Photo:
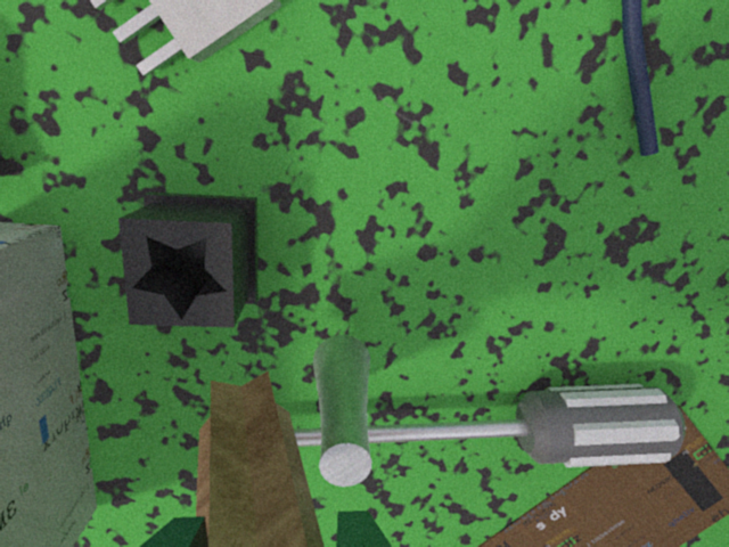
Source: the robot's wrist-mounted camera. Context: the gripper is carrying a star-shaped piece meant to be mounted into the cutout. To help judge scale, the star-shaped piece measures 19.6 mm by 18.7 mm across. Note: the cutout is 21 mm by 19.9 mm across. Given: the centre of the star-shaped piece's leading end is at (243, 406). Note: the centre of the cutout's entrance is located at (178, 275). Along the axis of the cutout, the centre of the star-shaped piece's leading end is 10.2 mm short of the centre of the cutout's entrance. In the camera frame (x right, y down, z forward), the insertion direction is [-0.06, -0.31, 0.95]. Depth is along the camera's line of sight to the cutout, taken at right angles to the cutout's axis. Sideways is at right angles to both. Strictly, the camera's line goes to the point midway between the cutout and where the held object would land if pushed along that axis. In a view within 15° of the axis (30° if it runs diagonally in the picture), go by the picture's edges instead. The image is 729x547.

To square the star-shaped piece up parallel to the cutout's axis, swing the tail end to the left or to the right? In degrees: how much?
Left, 11°
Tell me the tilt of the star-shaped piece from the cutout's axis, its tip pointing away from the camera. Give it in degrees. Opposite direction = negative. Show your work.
Tip at (243, 406)
30 mm back along its center line: (254, 506)
If it were straight, that would be at (210, 513)
The difference has a component of 19.1 px nearer to the camera
At about 5.1 px/mm, that's 19.1 / 5.1 = 3.7 mm
Its tail end leans asin(3.7 / 30) = 7° that way, so its tip points further from the camera
Final answer: +7
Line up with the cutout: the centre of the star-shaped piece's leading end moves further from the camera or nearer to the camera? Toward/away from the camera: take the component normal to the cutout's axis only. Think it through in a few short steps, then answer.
Tip at (243, 406), cutout at (178, 275)
Gap along the axis ≈ 10.2 mm
Pushed straight in, it lands at (251, 382)
Its miss has a component of 65.1 px further from the camera
Scale that way ≈ 3.89 px/mm
Offset = 65.1 / 3.89 = 16.7 mm
Final answer: Nearer
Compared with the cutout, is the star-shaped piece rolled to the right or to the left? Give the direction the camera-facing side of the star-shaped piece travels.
Left
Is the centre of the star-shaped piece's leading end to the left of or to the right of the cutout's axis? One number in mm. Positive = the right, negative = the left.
+26.2
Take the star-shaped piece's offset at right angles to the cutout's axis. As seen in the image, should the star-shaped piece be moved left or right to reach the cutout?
Left
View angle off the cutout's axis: 25°
